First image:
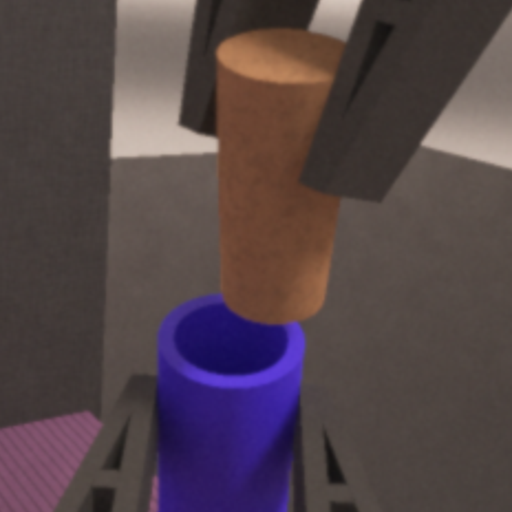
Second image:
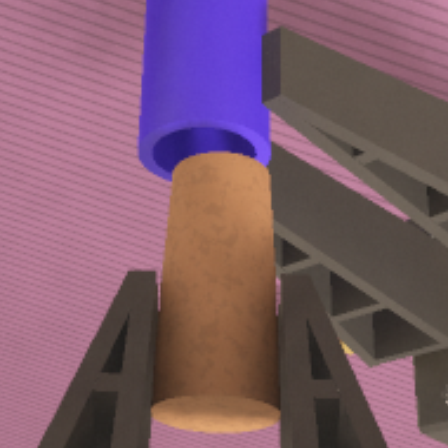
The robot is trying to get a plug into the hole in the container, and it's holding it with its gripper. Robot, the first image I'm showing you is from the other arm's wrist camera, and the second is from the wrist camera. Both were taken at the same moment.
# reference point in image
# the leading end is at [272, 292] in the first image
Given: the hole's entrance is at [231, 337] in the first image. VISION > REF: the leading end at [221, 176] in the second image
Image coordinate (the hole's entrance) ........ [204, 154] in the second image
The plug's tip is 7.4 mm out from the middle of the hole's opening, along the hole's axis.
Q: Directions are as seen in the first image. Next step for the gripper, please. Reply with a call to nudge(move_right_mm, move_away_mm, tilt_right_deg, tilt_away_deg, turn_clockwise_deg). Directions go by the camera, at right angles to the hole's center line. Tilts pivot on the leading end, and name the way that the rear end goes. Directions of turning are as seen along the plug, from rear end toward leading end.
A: nudge(-5.9, -2.5, 1, 0, 0)
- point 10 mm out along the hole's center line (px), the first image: [233, 285]
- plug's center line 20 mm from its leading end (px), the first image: [280, 177]
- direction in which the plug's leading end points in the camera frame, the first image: [-0.02, 0.85, 0.53]
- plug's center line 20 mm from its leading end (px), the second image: [218, 292]
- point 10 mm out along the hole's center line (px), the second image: [203, 207]
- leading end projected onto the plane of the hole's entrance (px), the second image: [221, 137]
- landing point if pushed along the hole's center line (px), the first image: [269, 330]

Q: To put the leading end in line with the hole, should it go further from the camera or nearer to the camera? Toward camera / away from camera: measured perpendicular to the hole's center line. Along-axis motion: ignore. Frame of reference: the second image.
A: further

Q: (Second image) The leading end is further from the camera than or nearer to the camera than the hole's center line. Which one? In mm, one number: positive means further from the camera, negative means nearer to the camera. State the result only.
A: -5.7
